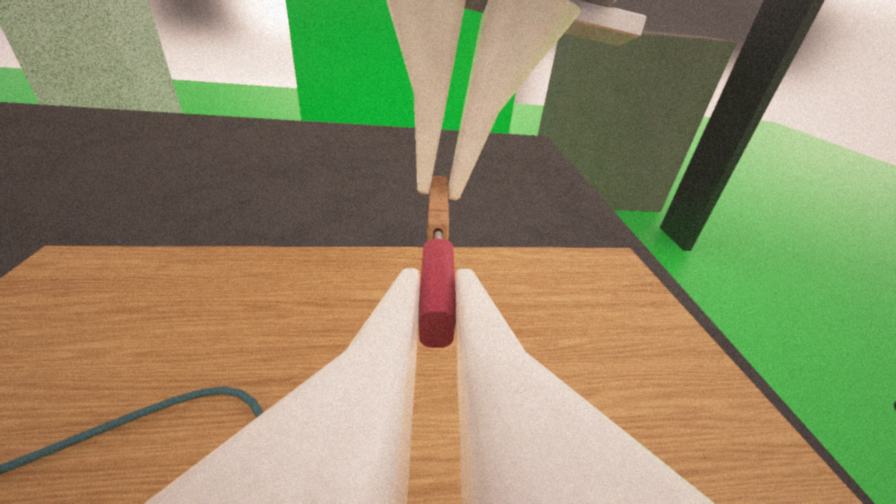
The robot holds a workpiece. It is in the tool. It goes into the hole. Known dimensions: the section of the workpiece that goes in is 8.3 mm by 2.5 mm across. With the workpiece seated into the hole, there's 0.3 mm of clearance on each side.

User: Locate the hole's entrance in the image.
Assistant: (437, 241)
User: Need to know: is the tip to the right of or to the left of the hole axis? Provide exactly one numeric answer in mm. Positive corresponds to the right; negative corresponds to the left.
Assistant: 0.2
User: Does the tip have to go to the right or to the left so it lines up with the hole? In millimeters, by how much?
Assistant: 0.2 mm left
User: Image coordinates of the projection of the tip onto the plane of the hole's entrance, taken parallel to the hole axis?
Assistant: (438, 240)
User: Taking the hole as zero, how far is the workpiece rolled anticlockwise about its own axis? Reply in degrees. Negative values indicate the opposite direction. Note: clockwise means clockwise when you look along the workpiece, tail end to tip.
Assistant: 0
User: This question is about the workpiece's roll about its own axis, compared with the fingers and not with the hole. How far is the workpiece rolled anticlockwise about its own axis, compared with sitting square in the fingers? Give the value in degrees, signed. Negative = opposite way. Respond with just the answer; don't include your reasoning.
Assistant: -2
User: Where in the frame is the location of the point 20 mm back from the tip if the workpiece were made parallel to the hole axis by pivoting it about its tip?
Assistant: (437, 283)
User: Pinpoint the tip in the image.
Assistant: (438, 243)
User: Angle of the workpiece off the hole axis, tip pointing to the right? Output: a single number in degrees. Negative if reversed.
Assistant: 0
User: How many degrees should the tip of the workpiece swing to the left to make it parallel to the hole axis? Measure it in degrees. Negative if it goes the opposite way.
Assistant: 0
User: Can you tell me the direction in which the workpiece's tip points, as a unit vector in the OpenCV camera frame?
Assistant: [-0.01, -0.52, 0.85]
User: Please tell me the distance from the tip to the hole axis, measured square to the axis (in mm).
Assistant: 0.2
